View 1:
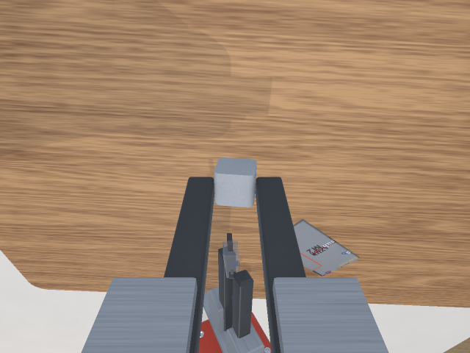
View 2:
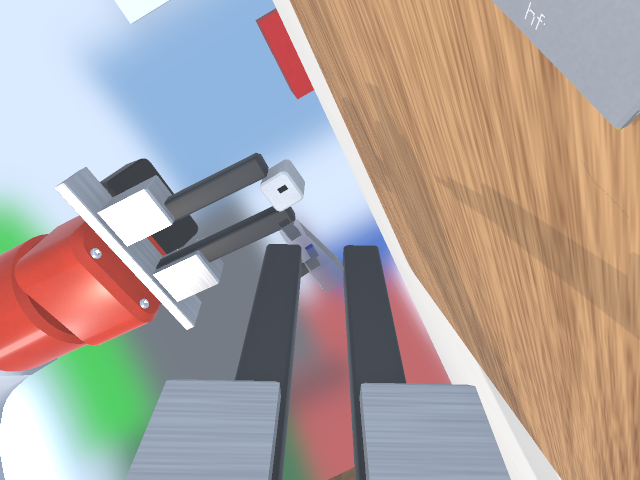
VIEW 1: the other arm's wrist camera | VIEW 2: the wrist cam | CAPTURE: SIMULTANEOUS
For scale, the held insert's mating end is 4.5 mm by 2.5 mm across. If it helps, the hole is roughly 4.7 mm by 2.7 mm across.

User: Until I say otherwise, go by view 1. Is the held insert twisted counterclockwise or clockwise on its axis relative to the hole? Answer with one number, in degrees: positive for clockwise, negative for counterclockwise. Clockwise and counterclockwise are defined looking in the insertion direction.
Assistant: 7
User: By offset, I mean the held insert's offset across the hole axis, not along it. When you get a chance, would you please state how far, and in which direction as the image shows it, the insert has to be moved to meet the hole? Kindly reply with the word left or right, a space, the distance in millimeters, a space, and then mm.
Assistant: right 4 mm
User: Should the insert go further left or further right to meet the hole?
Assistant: right
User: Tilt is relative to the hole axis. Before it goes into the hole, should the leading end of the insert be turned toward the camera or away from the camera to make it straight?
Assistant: away
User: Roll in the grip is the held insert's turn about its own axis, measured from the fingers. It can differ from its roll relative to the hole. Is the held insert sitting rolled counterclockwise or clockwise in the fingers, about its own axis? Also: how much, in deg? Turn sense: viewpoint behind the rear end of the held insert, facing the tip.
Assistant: 28 deg counterclockwise
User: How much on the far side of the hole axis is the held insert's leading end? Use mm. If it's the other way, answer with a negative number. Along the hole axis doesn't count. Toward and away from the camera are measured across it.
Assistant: 1
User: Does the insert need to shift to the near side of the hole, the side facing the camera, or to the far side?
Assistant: near
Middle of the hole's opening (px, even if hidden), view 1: [239, 196]
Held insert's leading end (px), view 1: [229, 236]
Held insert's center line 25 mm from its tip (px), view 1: [231, 255]
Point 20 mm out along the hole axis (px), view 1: [238, 230]
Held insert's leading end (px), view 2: [283, 223]
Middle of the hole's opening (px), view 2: [282, 189]
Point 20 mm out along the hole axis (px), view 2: [278, 209]
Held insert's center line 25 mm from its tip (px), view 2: [301, 242]
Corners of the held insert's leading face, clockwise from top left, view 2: [277, 223], [286, 217], [289, 222], [280, 228]
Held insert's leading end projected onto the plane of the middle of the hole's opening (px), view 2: [288, 196]
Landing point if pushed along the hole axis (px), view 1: [229, 195]
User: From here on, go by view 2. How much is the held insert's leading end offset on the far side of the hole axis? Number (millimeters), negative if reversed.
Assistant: 3
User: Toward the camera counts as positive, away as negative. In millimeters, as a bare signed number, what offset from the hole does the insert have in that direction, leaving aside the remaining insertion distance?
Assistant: -3
